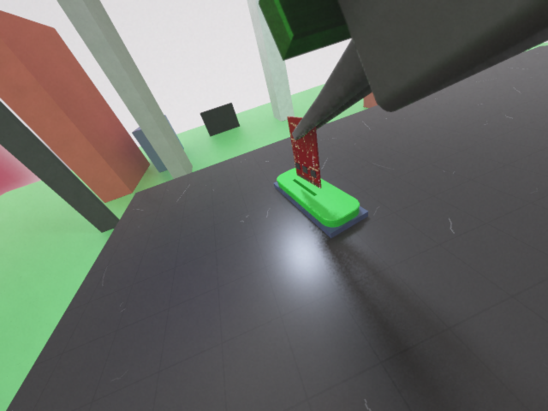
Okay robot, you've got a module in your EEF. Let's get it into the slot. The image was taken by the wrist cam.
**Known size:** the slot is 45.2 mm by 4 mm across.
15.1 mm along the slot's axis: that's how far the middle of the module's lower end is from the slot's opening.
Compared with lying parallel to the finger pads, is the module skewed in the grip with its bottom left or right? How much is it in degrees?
4° left
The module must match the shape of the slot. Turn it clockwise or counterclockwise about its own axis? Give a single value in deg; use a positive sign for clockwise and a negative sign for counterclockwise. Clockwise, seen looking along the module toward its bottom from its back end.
0
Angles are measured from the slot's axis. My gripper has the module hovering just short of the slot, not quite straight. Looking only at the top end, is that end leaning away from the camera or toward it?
Away from the camera.
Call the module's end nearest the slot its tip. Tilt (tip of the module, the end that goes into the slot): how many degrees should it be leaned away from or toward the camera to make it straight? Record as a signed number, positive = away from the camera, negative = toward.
5°
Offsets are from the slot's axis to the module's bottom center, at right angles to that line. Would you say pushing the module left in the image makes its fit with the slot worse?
No
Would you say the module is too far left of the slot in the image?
No
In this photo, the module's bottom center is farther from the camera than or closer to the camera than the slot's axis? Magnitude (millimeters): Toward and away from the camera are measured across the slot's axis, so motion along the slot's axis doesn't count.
14 mm closer
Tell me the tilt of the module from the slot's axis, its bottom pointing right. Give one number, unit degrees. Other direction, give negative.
-1
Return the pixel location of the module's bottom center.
[308, 181]
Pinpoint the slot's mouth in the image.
[303, 186]
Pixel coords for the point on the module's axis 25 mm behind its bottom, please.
[305, 158]
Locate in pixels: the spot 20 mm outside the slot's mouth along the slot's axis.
[301, 171]
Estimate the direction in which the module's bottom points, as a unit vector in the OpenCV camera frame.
[0.21, 0.82, 0.54]
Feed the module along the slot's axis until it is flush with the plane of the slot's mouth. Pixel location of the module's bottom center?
[310, 193]
